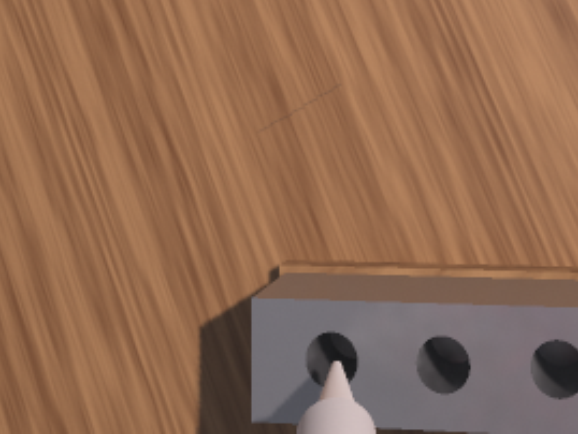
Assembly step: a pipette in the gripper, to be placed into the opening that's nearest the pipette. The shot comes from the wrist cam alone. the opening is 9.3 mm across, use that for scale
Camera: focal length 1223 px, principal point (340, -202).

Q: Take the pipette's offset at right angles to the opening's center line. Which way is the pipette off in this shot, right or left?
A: It's off to the right.

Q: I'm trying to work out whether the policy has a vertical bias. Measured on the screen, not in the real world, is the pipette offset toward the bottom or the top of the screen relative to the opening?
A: Top

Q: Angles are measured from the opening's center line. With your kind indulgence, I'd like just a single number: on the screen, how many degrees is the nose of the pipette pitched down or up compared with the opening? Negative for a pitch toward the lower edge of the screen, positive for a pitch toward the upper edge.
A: +12°

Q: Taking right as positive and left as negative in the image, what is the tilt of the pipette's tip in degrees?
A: -11°

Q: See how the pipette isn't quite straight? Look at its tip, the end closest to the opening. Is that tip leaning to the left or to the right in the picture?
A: Left
